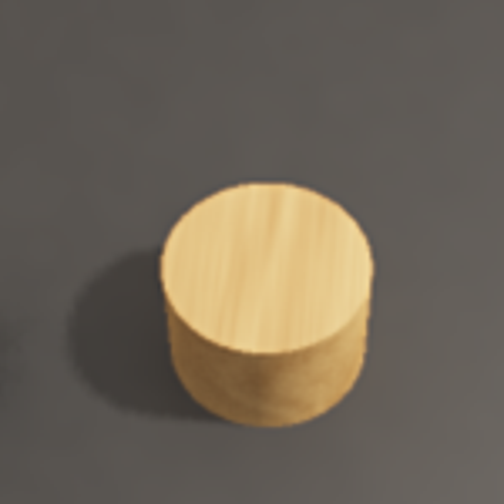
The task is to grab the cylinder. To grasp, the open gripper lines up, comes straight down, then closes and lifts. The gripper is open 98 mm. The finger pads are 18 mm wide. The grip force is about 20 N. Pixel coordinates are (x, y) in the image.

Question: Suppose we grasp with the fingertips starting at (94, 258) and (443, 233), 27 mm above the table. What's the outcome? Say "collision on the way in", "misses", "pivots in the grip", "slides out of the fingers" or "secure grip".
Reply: secure grip
